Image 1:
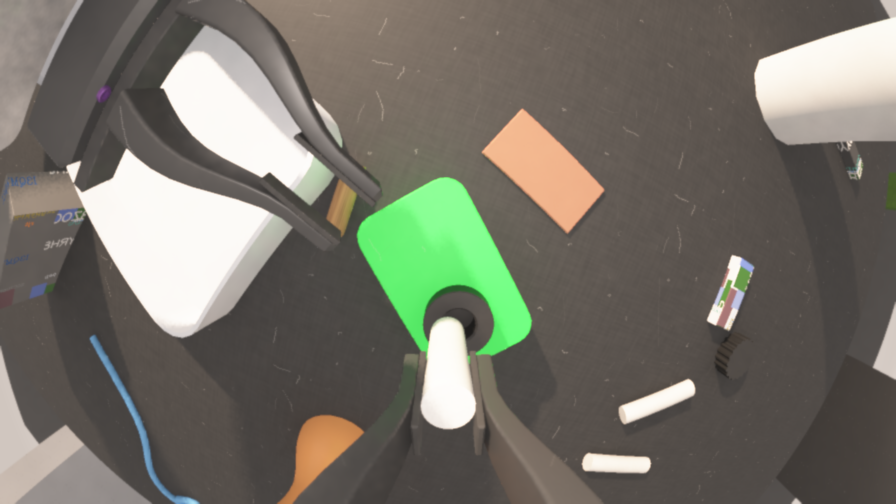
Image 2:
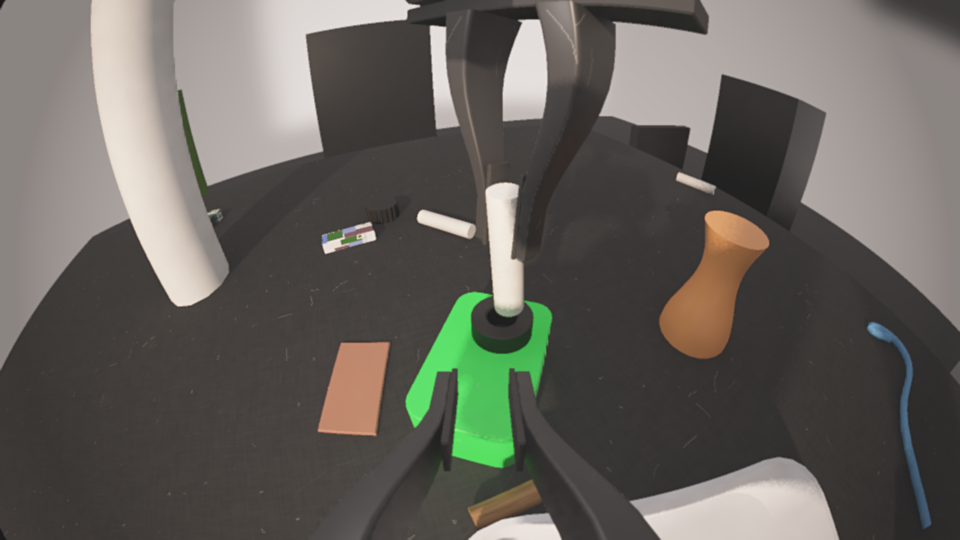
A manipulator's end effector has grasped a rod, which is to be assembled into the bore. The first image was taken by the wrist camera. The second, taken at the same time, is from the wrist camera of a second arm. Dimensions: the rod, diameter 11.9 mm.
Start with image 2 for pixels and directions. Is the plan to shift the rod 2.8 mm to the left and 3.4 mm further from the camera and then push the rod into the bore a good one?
No. Swing the rod's rear end 3 degrees to the right and 3 degrees further from the camera, pivoting on its tip. Then make that move, and push it straight in.
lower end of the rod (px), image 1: [447, 332]
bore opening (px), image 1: [458, 326]
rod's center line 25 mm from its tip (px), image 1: [447, 359]
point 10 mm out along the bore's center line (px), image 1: [459, 336]
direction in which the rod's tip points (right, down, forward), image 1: [-0.01, -0.09, 1.00]
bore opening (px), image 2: [502, 314]
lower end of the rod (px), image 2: [509, 306]
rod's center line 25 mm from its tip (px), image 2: [507, 258]
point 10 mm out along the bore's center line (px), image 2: [502, 298]
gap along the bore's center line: 8.7 mm
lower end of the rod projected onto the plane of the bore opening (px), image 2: [508, 320]
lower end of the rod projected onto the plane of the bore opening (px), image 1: [447, 324]
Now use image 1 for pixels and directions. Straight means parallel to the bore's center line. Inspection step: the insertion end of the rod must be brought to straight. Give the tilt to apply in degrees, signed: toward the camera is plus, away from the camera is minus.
4°
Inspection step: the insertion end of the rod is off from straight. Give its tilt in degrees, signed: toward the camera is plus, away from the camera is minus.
-4°
